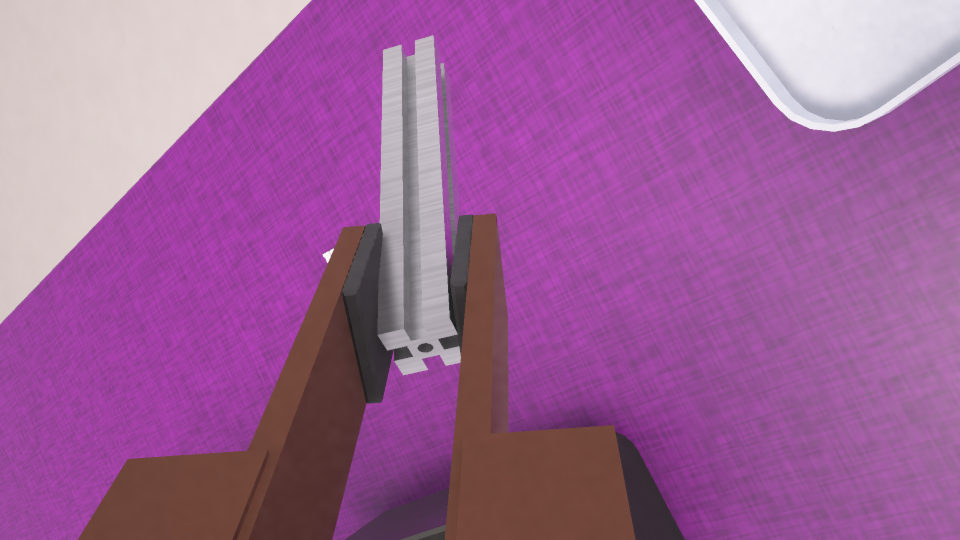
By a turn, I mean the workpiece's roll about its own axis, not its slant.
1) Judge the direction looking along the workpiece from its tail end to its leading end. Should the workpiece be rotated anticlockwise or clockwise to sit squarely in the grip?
Clockwise
